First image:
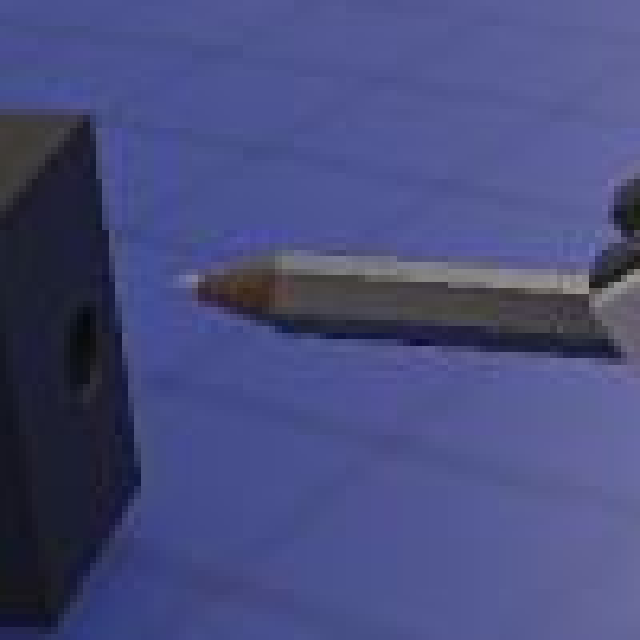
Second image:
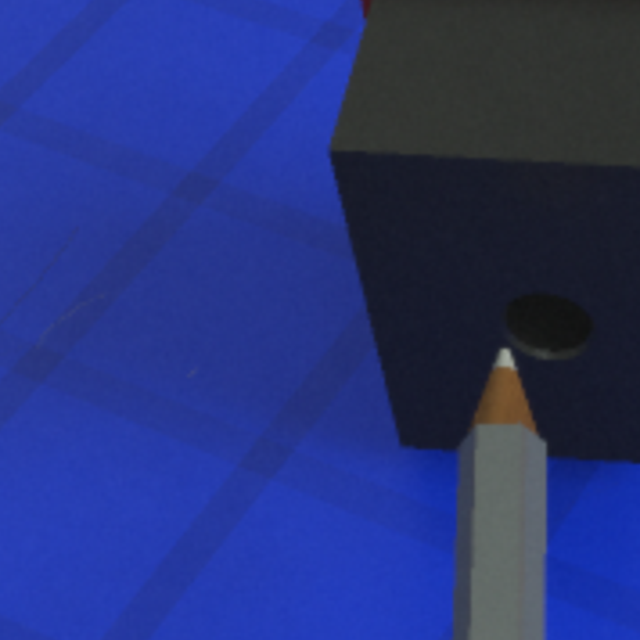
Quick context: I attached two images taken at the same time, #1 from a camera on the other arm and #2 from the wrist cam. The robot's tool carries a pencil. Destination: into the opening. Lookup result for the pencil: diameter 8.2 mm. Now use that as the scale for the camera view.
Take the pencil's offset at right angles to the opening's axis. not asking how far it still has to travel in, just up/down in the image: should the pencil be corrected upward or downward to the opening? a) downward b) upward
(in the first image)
a
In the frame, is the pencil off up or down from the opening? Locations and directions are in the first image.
up
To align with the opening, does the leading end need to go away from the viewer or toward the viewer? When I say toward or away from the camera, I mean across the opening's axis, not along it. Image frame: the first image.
Away
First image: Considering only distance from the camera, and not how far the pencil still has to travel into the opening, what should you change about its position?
Move it farther from the camera
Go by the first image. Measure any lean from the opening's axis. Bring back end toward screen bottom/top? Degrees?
Toward screen top, 2°
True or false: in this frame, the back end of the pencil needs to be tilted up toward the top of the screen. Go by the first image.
True
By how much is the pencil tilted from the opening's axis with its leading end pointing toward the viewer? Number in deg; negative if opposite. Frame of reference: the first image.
9
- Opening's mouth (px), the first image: (85, 352)
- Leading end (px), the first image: (172, 285)
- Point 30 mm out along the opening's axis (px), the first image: (365, 363)
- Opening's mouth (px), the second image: (547, 327)
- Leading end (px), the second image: (504, 350)
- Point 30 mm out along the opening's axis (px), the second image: (505, 565)
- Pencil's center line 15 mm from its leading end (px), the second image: (501, 485)
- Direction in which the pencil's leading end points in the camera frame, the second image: [-0.02, -0.89, 0.45]
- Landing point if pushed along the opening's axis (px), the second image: (521, 265)
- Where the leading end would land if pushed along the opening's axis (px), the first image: (68, 282)
